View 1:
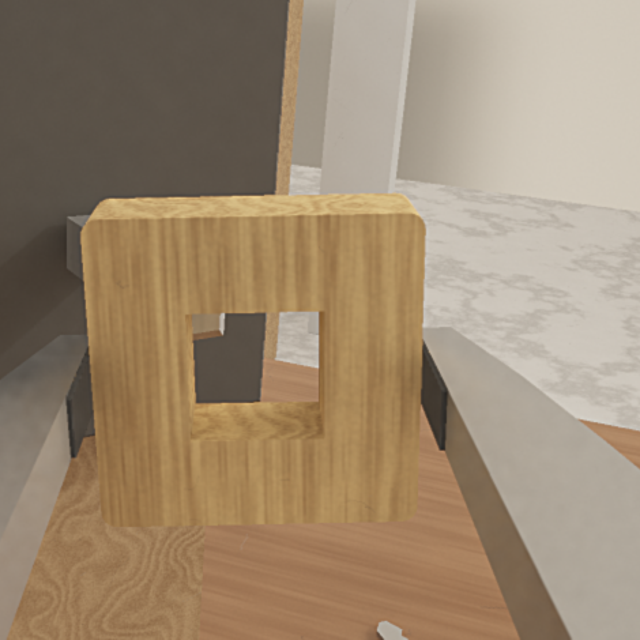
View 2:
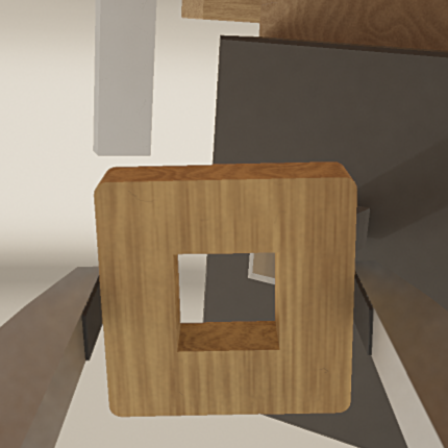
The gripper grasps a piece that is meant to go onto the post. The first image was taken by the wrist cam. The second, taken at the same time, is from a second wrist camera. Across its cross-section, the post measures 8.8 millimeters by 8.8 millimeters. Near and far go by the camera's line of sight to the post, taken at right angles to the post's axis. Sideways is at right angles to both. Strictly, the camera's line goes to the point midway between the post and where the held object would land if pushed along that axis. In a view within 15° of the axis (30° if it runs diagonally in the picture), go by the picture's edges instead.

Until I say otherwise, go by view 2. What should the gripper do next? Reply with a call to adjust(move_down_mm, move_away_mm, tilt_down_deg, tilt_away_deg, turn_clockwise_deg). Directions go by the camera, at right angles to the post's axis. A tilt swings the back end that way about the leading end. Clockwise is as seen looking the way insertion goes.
adjust(0.4, -0.6, -18, 26, 4)
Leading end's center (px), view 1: (255, 344)
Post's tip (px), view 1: (204, 314)
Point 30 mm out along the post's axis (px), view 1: (330, 397)
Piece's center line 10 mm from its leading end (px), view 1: (256, 372)
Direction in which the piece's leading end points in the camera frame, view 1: [0.00, -0.31, 0.95]
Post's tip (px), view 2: (265, 262)
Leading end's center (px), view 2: (227, 277)
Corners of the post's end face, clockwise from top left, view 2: (254, 245), (279, 251), (277, 279), (252, 273)
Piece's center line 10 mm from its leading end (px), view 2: (227, 299)
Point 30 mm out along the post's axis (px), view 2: (170, 306)
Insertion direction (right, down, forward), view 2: [0.52, -0.20, 0.83]
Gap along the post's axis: 12.4 mm
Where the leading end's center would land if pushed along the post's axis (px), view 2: (262, 261)
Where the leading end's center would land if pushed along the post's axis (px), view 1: (208, 313)

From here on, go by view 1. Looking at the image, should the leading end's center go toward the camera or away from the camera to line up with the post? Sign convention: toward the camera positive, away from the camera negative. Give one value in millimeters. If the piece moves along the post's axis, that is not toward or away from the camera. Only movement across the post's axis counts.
0.6
